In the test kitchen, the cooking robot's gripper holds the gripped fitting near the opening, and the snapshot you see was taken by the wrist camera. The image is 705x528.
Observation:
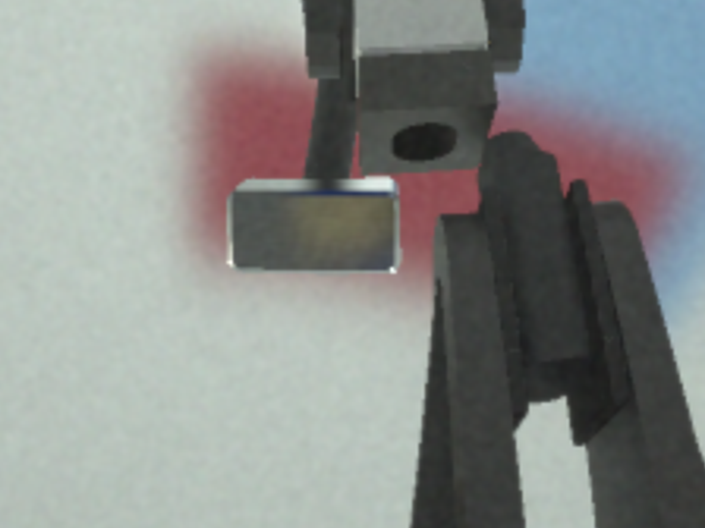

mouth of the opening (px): (424, 143)
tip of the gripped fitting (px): (505, 150)
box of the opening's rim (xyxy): [391, 123, 457, 161]
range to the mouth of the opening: 11.4 cm
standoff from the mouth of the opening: 0.9 mm
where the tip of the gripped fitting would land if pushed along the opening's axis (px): (505, 144)

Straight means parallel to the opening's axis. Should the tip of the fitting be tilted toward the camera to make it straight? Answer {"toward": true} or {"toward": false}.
{"toward": true}

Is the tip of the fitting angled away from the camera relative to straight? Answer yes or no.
yes

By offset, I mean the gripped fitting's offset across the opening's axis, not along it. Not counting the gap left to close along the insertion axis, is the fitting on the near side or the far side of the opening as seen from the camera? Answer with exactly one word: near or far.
far

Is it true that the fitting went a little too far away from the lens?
Yes

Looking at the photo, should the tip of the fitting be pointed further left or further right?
It should be pointed further right.
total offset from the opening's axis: 11.7 mm
